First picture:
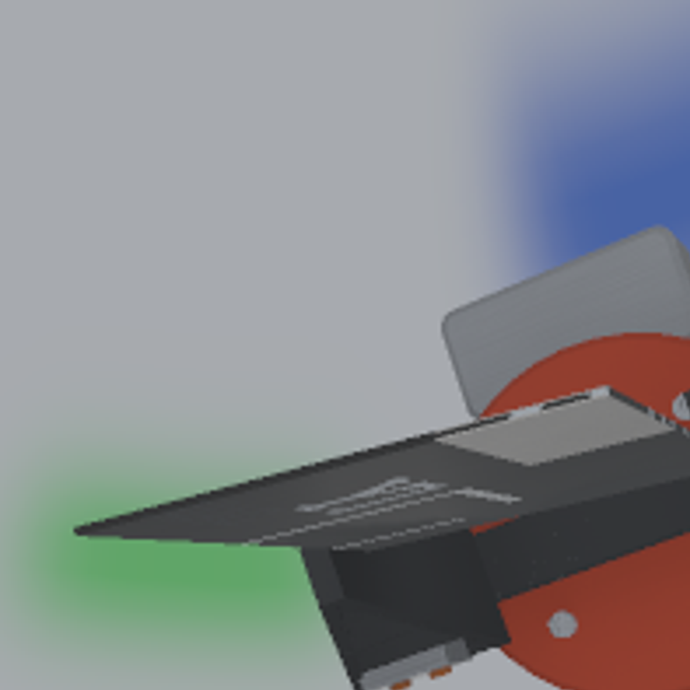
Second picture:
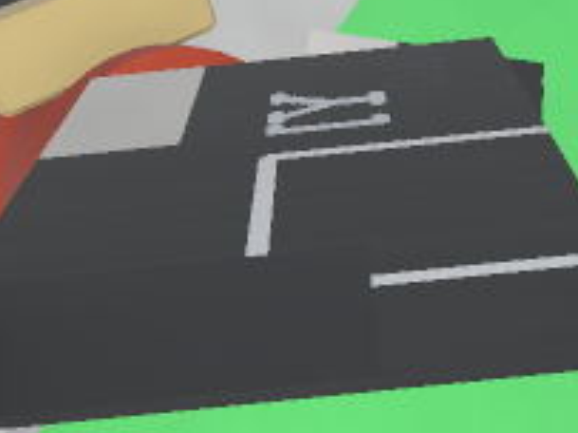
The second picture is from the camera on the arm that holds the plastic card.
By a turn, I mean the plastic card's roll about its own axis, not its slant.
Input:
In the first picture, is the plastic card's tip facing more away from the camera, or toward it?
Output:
toward

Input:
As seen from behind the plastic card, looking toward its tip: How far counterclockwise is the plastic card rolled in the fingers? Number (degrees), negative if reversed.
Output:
8
